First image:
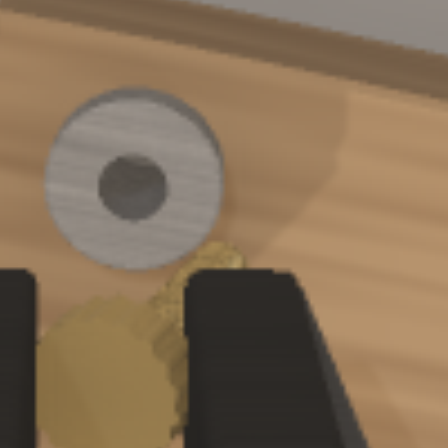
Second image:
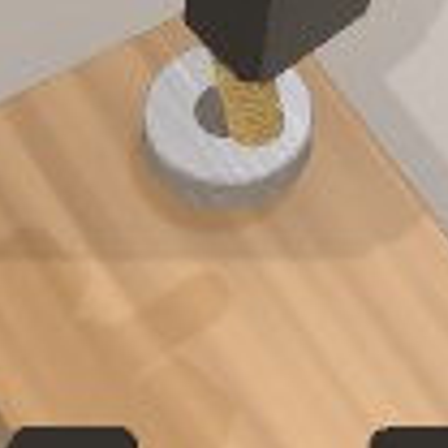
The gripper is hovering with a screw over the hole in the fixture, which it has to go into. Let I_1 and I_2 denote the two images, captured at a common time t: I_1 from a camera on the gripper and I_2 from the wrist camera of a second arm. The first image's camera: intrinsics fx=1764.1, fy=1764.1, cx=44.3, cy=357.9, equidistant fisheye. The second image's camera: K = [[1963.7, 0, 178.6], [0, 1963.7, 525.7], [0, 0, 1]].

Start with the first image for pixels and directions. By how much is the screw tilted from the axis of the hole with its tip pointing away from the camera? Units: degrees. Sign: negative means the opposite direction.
-2
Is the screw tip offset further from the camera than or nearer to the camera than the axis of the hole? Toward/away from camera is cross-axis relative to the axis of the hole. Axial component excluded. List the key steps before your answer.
The first image: tip at [222, 268], hole at [132, 188]
The second image: tip at [258, 129], hole at [227, 110]
Let g be the gap along the axis, d the offset away from the first image's camera, and s the offset to the right in the first image
s ≈ 10.3 mm
In the first image it looks 5.8 mm out along the axis: 0.33 g + 0.94 d - 0.08 s = 5.8
In the second image it looks -2.0 mm out along the axis: 0.58 g - 0.45 d - 0.67 s = -2.0
Solving: g = 10.9 mm, d = 3.2 mm
Final answer: Further
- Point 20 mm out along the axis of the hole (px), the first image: [117, 256]
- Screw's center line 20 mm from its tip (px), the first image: [151, 342]
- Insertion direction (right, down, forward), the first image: [0.12, -0.41, 0.90]
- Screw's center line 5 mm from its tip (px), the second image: [249, 92]
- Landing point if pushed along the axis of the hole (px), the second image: [256, 188]
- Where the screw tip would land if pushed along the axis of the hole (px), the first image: [225, 230]
